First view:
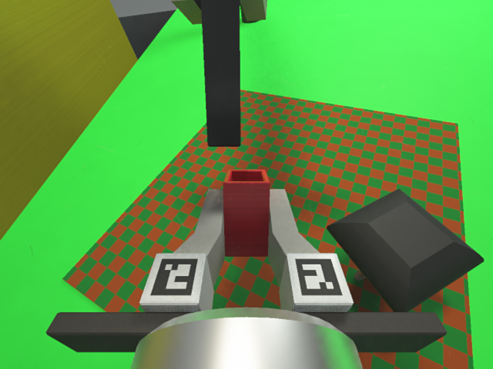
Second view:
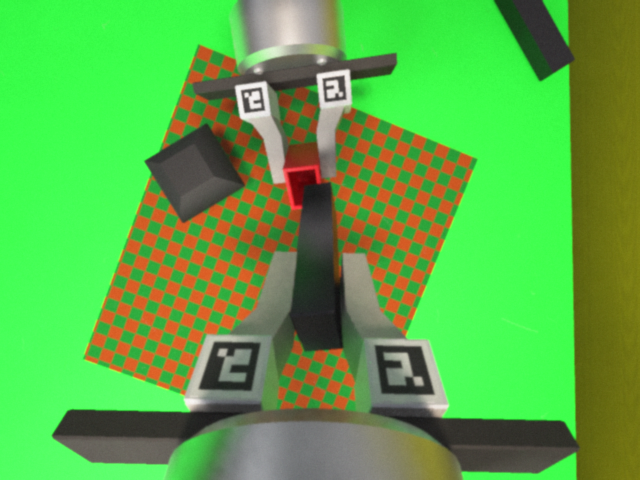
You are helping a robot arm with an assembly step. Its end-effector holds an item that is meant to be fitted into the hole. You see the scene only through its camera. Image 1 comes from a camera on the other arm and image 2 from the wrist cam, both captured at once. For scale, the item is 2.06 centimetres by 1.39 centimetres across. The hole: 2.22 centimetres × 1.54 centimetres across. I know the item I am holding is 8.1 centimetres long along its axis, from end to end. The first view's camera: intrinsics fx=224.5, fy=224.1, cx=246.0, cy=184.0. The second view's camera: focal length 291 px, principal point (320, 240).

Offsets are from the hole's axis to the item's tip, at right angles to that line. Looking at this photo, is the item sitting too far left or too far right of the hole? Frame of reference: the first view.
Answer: It's sitting too far left.
